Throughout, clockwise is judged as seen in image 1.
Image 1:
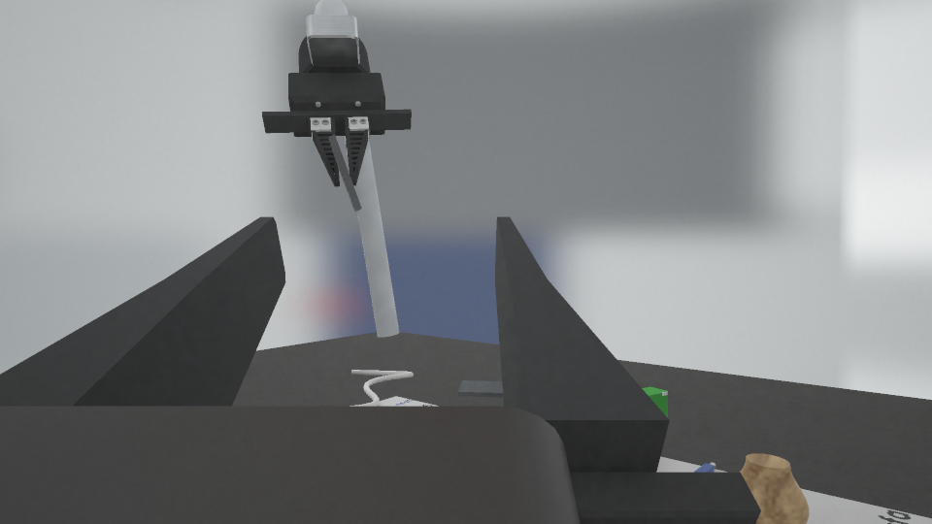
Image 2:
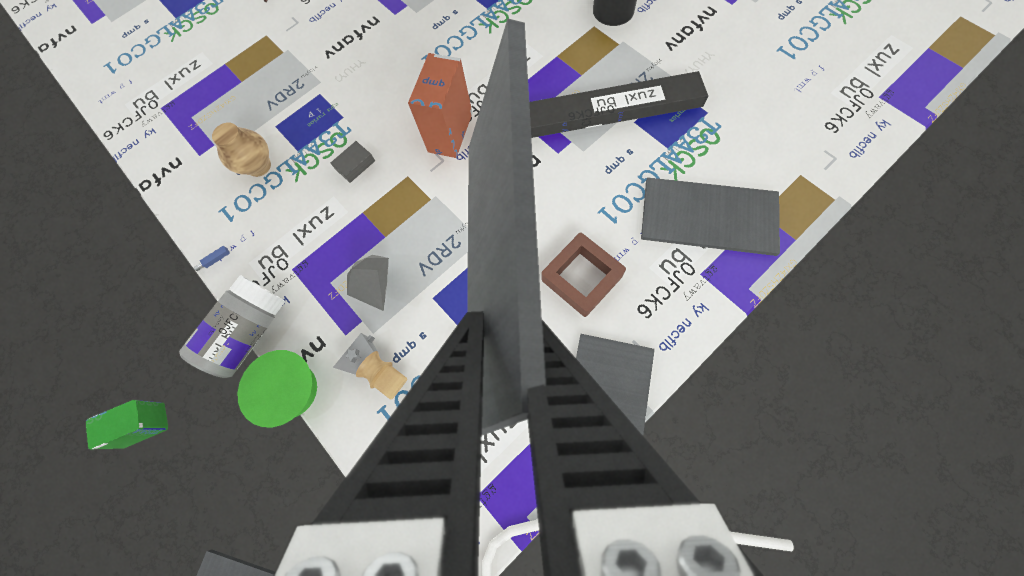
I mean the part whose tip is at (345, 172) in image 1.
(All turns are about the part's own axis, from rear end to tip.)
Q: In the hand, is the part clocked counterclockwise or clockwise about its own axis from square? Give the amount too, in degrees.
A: Counterclockwise, 15.6°
